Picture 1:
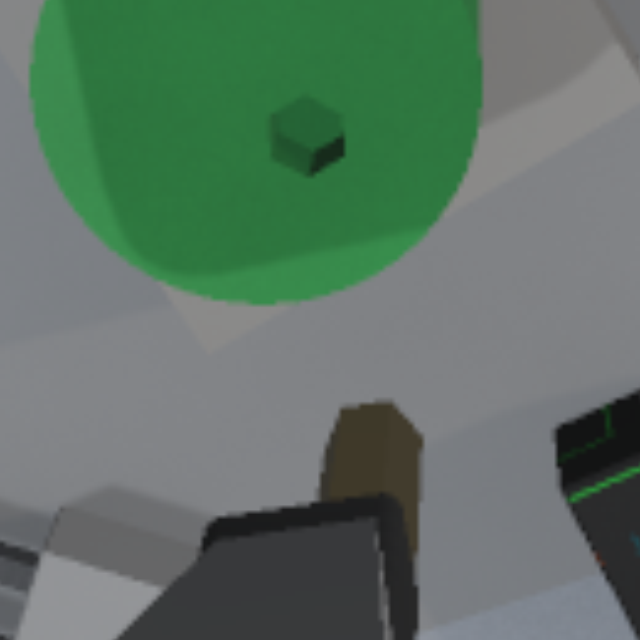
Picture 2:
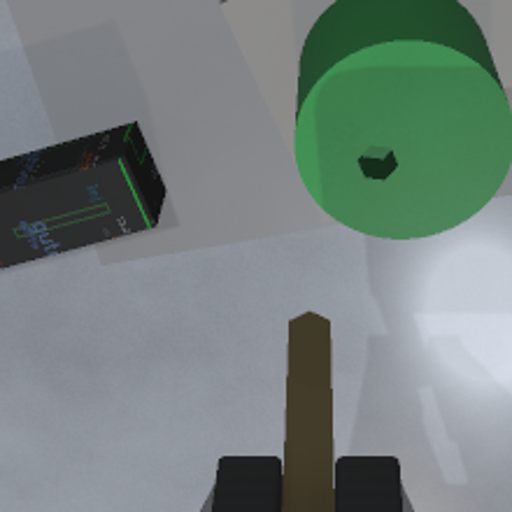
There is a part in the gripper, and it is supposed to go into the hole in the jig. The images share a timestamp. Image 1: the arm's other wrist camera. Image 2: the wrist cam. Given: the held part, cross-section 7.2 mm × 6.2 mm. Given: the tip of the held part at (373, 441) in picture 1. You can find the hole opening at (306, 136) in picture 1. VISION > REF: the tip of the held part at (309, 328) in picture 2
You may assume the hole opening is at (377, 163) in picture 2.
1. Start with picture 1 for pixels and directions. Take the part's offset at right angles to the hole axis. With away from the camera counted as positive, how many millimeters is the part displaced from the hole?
9.3 mm

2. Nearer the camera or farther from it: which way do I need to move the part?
Nearer the camera.

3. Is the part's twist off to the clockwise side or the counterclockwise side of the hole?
clockwise

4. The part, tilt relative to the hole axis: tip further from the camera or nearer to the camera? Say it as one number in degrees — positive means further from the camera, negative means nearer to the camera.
1

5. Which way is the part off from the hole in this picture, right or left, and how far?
Right, 9.2 mm

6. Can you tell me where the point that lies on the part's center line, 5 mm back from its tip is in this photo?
(371, 468)

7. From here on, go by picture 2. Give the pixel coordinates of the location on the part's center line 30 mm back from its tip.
(309, 469)

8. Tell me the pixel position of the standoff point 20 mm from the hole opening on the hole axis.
(382, 217)

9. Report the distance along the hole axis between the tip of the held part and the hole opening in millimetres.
43.6 mm

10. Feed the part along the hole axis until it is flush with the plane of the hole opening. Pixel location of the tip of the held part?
(313, 190)

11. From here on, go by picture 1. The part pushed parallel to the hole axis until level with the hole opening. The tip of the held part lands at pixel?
(391, 251)
